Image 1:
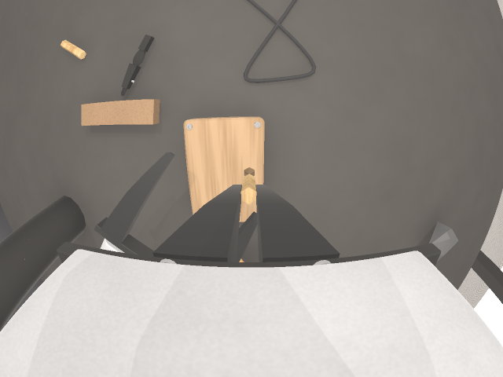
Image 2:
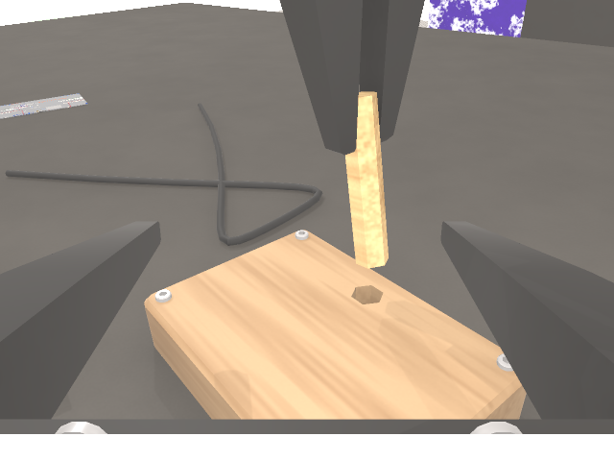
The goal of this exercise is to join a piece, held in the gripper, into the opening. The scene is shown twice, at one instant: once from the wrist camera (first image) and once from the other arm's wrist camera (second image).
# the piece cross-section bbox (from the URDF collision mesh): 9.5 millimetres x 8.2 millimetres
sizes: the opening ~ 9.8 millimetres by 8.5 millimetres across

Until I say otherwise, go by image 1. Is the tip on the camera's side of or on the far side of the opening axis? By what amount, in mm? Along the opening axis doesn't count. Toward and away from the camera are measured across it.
far side, 1.4 mm

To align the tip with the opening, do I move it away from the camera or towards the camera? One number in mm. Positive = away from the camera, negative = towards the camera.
-1.4

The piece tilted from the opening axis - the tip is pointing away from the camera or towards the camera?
away

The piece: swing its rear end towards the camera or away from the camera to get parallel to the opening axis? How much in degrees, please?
away, 9 degrees

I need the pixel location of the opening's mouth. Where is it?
[249, 172]

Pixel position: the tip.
[249, 179]

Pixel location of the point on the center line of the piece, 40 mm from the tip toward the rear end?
[248, 193]

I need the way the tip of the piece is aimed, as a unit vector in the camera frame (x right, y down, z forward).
[0.00, -0.23, 0.97]

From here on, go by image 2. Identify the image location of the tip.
[372, 260]

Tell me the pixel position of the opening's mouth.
[367, 294]

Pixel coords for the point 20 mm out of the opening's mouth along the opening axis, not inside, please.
[369, 237]

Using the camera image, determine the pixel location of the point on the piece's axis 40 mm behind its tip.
[360, 118]

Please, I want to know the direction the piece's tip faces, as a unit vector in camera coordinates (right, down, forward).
[0.13, 0.91, 0.39]

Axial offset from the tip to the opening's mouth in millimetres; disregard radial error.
12.8 mm

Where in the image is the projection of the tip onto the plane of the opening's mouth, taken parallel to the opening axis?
[370, 296]

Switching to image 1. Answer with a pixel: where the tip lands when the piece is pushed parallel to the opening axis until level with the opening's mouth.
[249, 174]

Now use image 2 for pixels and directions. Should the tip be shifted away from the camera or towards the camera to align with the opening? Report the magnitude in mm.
away, 0.9 mm

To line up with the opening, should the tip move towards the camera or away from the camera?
away
